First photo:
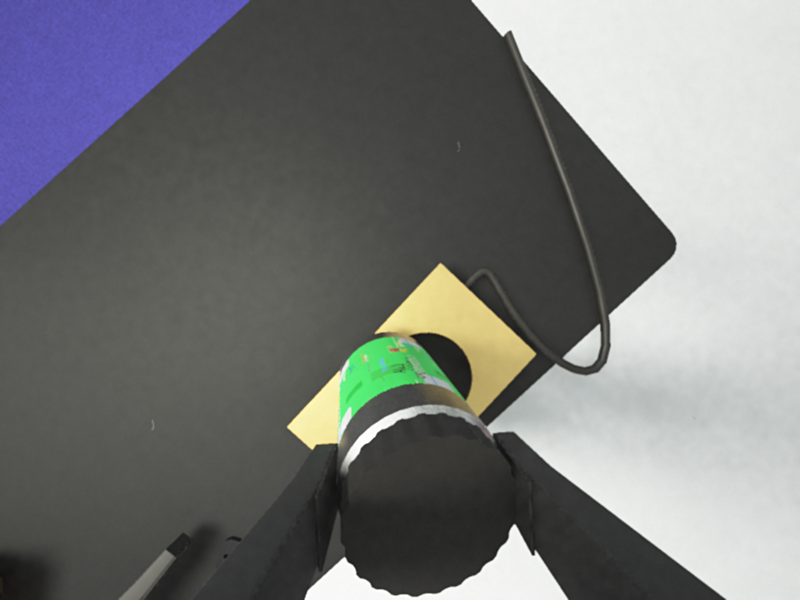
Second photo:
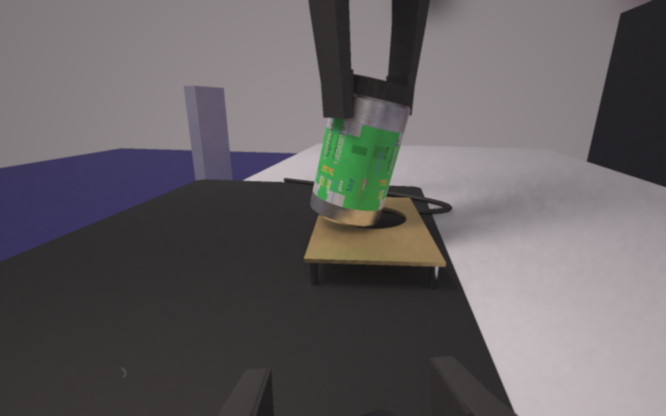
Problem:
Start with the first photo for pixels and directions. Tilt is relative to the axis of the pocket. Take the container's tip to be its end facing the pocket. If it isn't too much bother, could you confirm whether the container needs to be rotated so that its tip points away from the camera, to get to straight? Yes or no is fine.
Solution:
Yes
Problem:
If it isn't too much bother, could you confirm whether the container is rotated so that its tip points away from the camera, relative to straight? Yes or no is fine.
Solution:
No
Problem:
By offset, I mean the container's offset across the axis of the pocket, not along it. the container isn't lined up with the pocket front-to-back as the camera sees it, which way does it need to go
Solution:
back, away from the camera
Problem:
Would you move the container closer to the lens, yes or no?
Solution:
No
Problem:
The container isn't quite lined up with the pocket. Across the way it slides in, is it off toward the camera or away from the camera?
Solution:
toward
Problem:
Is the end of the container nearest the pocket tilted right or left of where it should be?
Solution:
left
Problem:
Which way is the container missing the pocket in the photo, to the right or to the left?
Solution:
It's missing it to the left.
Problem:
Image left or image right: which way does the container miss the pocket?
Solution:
Image left
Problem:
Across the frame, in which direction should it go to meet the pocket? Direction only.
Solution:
right
